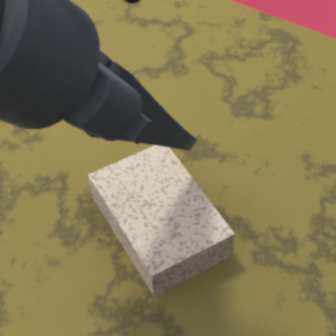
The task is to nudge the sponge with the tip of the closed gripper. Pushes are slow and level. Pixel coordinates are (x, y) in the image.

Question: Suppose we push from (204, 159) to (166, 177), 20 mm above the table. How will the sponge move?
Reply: It slides, and turns counterclockwise by about 20° (seen from above).

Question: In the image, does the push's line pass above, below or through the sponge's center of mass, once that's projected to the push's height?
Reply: Above it

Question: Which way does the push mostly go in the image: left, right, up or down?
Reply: left
